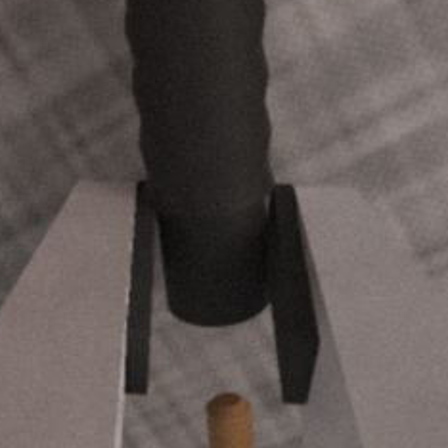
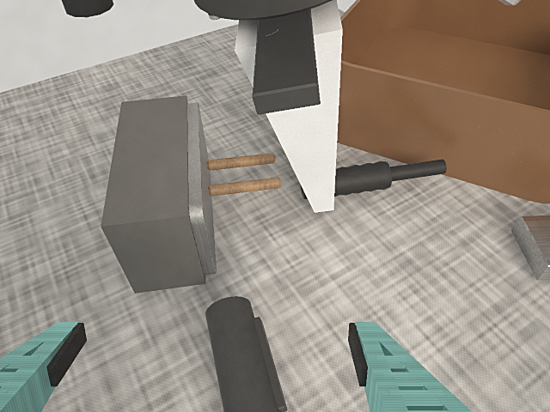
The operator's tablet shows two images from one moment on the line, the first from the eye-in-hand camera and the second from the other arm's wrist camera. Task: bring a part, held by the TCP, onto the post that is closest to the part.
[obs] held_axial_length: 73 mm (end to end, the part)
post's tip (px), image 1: [227, 399]
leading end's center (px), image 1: [218, 301]
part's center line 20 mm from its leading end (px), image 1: [205, 147]
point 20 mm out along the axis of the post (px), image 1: [214, 251]
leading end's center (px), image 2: [302, 187]
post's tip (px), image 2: [280, 182]
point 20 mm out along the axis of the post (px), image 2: [320, 177]
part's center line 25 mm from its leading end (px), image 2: [350, 180]
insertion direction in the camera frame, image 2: [-0.99, 0.12, -0.08]
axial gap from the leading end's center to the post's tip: 0.0108 m
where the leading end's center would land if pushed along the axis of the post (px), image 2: [280, 189]
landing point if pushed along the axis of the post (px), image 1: [224, 375]

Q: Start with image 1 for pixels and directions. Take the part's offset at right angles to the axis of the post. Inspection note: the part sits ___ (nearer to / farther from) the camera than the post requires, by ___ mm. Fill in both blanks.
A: Farther from, 5.3 mm

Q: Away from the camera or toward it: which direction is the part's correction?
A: Toward the camera.

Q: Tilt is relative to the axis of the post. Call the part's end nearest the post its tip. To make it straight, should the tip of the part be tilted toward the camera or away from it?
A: The tip should be tilted 2.3° toward the camera.

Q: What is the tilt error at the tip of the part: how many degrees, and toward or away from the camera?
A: 2.3° away from the camera

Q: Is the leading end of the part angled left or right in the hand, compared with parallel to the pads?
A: right

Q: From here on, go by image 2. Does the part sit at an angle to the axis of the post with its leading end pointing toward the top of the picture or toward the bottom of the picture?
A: down

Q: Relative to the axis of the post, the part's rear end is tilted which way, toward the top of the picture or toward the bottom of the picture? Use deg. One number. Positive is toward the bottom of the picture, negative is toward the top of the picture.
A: -1.6
